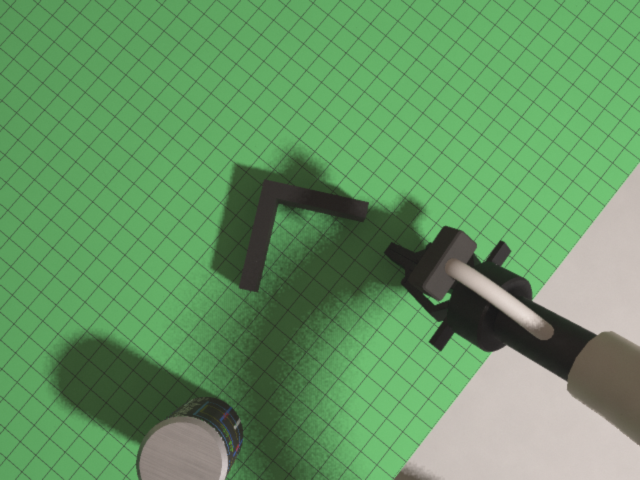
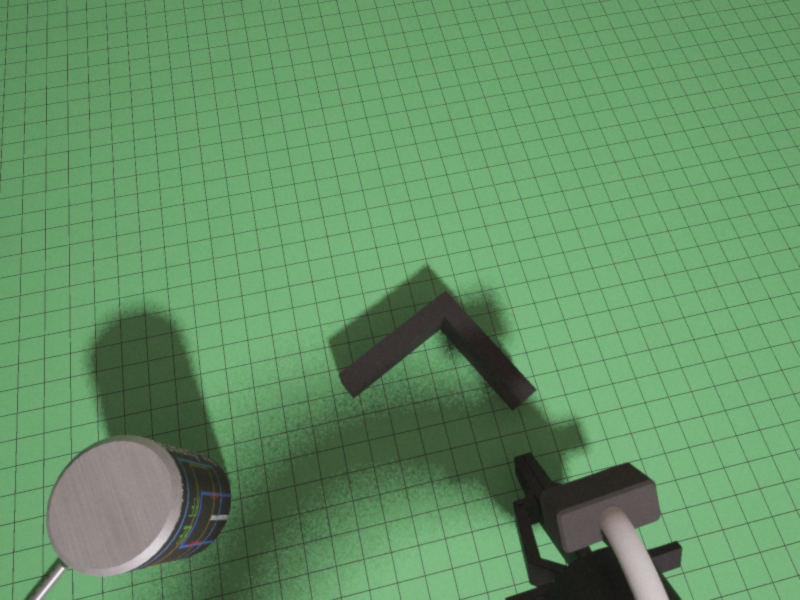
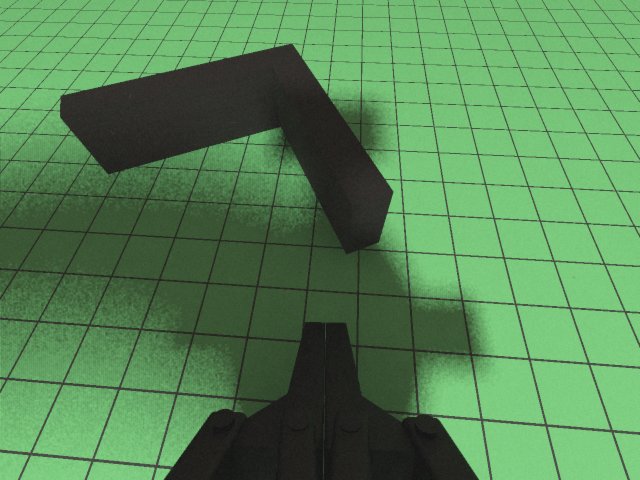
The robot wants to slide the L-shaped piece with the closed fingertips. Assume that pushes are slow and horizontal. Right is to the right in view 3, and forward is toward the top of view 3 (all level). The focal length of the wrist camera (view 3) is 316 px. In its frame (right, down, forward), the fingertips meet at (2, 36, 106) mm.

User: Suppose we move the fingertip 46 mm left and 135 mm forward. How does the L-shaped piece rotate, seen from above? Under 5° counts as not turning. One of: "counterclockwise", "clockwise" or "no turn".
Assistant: no turn

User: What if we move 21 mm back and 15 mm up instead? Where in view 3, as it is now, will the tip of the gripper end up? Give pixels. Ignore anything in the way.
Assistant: (326, 415)
